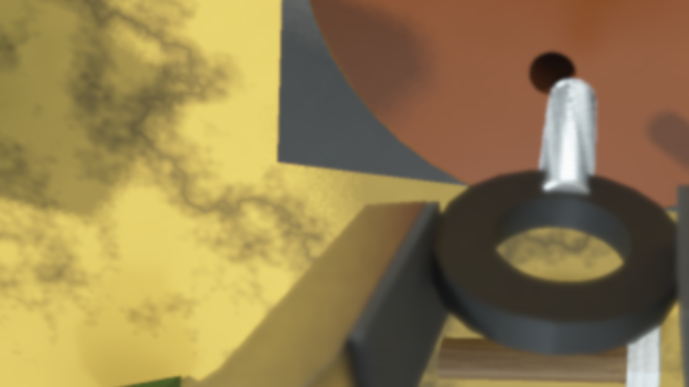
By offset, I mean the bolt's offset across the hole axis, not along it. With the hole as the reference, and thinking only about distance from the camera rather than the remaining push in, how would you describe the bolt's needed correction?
Further from the camera
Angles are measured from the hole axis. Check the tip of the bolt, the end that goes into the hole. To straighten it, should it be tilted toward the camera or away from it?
Away from it
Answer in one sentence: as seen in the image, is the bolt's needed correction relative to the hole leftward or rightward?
Its needed correction is leftward.
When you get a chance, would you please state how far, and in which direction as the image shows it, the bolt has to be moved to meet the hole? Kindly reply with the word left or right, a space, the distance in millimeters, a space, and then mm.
left 3.3 mm
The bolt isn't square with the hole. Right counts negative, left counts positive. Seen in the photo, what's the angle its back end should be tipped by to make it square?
3°
